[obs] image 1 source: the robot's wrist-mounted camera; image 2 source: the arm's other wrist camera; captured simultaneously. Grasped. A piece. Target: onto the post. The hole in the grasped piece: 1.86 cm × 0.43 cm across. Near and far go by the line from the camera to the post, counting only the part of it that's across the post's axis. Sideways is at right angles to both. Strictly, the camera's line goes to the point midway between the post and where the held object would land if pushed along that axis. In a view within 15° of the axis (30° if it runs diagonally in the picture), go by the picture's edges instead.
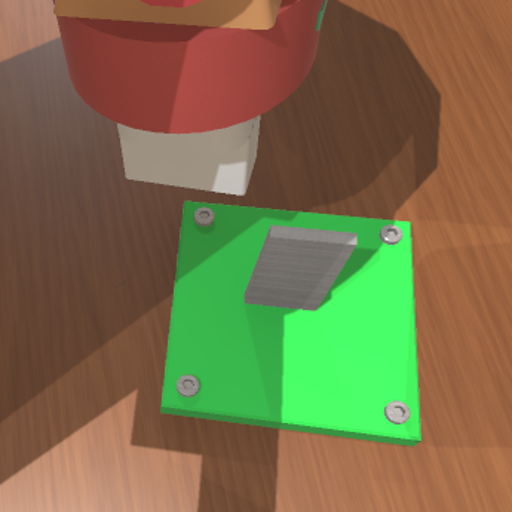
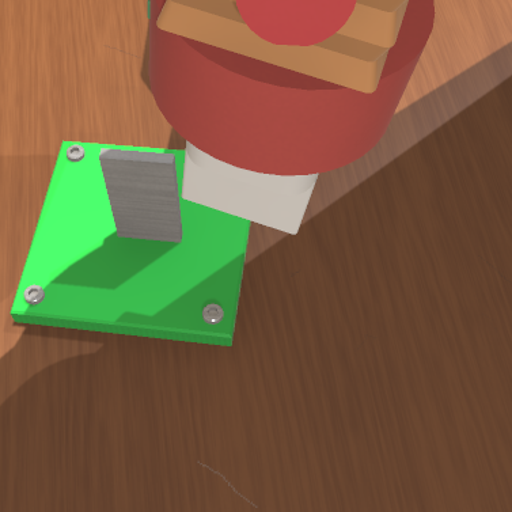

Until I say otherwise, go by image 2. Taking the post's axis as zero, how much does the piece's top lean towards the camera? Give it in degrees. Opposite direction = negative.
3
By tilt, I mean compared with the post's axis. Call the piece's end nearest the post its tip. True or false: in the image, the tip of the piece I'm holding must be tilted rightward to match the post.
True
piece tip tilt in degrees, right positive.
-7
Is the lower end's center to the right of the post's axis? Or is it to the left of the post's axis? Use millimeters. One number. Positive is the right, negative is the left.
23.3
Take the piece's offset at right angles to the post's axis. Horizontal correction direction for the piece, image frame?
left
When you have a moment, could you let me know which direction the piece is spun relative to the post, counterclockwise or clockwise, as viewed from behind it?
Clockwise
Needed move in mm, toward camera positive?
-17.3 mm
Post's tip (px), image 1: [313, 234]
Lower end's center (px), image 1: [190, 167]
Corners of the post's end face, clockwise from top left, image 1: [270, 224], [356, 233], [356, 245], [270, 236]
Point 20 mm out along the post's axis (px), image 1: [345, 170]
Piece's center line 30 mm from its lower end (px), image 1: [187, 47]
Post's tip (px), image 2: [136, 155]
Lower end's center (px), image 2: [245, 196]
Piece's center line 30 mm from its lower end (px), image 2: [271, 82]
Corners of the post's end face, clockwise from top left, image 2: [101, 148], [174, 153], [172, 163], [98, 157]
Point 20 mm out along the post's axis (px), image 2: [123, 82]
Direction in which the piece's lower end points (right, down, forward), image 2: [-0.06, 0.36, 0.93]
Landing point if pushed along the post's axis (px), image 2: [245, 207]
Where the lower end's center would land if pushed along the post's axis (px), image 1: [188, 177]
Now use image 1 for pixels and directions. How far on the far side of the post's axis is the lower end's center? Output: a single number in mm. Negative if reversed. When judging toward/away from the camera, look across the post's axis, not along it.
6.4
